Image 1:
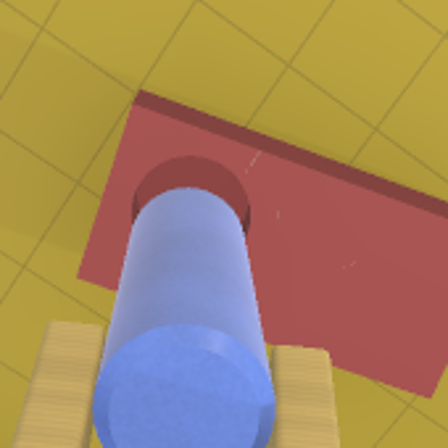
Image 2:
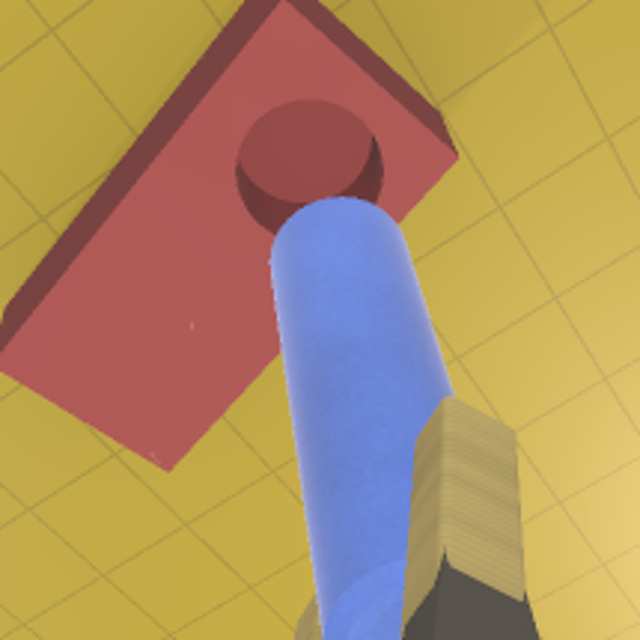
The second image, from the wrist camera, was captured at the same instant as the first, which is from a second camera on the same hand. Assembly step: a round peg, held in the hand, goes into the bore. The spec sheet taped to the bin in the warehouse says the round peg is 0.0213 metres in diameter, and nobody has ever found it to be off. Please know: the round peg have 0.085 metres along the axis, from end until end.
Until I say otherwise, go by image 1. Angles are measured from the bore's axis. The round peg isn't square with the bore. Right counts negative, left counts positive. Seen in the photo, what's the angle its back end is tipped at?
-2°
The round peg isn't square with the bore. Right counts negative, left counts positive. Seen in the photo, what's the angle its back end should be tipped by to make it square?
2°
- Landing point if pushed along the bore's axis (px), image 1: [191, 205]
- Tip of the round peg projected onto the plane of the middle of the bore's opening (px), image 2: [322, 180]
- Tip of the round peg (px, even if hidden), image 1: [187, 242]
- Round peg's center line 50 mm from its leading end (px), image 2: [381, 446]
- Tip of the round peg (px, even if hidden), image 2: [338, 256]
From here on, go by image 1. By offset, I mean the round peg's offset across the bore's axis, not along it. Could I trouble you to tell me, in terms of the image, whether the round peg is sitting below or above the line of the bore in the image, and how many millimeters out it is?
Above, 2 mm
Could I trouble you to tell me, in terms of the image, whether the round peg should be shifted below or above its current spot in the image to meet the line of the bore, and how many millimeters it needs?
Below, 2 mm
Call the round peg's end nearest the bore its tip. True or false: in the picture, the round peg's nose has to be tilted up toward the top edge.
True
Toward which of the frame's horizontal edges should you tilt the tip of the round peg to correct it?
Toward the top edge
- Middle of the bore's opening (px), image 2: [310, 174]
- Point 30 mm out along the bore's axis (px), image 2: [324, 250]
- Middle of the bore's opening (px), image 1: [190, 215]
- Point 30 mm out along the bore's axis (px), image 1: [186, 254]
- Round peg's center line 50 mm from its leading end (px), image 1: [185, 324]
